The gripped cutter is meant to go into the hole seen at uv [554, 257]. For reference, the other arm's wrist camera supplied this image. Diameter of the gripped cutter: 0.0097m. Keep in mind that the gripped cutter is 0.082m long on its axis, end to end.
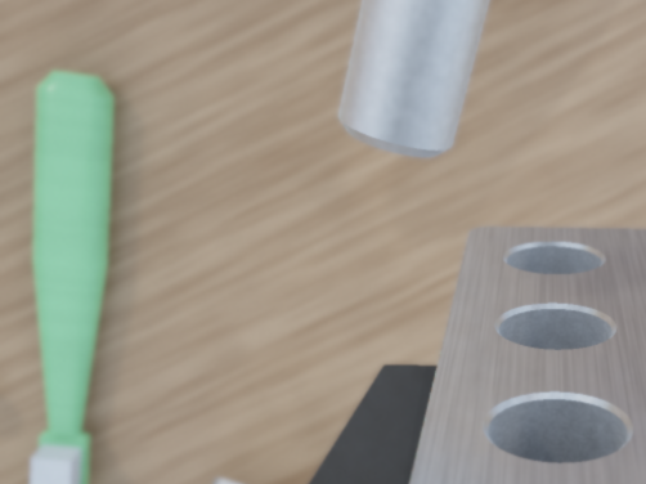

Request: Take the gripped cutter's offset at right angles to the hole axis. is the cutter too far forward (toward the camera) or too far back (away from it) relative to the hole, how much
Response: too far forward, 19.0 mm
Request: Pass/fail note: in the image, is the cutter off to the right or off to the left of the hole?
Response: Off to the left
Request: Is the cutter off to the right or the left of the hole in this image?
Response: The left
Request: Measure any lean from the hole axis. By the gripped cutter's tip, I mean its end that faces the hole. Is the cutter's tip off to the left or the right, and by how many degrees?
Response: The left, 15°
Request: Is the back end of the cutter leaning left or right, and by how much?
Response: Right, 15°
